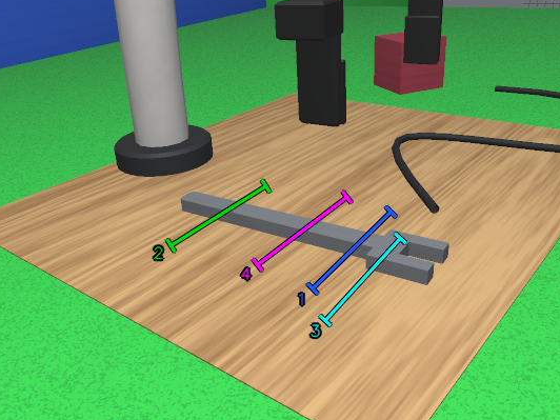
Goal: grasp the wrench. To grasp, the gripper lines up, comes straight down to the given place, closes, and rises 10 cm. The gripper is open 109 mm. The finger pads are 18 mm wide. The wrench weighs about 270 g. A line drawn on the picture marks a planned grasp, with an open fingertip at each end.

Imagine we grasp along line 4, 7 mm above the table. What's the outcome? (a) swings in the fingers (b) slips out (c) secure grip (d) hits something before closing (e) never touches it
c
